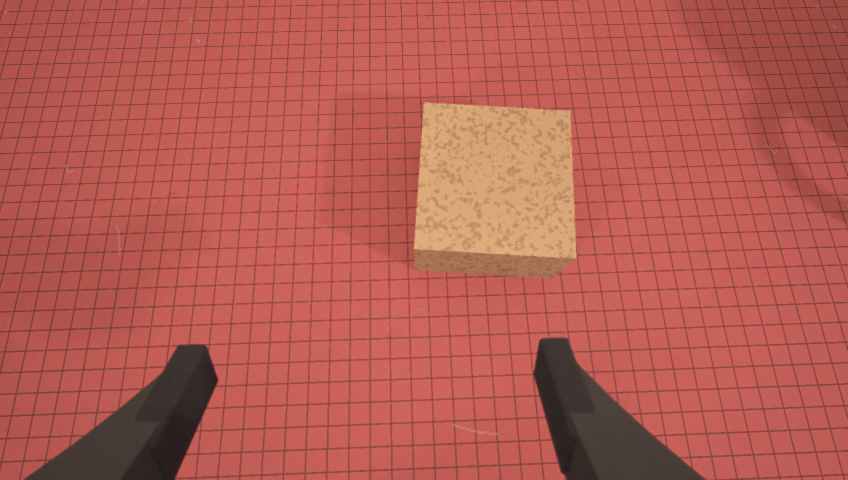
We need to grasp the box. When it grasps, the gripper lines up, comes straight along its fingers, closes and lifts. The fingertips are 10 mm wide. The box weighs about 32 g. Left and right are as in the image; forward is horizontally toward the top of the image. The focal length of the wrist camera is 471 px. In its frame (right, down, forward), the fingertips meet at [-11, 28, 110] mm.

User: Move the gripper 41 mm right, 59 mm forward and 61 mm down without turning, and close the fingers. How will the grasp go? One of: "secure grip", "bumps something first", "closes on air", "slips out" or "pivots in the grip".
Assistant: secure grip
